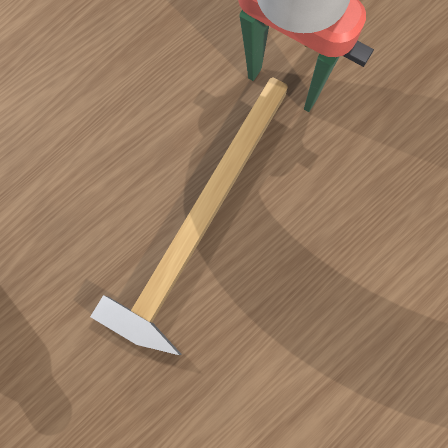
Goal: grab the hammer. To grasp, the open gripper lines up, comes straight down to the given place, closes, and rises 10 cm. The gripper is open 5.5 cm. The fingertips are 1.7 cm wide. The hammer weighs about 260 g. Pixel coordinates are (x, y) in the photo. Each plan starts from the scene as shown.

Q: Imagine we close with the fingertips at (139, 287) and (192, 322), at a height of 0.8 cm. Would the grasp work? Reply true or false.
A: true

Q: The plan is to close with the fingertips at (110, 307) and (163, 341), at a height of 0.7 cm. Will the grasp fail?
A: Yes

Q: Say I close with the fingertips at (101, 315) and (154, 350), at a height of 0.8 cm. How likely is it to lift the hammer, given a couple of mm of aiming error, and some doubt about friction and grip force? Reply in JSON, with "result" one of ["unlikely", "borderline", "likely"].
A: {"result": "unlikely"}

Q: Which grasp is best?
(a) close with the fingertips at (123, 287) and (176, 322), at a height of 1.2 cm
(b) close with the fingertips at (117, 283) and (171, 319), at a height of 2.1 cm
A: (a)

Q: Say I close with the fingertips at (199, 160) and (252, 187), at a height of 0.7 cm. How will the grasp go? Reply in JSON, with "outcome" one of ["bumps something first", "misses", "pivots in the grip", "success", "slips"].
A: {"outcome": "pivots in the grip"}

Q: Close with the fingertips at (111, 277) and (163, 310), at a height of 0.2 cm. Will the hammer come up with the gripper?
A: Yes

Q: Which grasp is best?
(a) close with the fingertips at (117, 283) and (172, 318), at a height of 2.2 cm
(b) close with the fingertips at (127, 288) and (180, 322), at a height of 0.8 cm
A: (b)

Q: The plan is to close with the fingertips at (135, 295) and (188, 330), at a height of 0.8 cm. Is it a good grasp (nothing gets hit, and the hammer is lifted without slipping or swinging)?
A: Yes.

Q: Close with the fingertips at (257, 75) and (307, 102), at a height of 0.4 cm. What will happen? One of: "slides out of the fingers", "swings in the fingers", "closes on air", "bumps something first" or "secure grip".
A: swings in the fingers
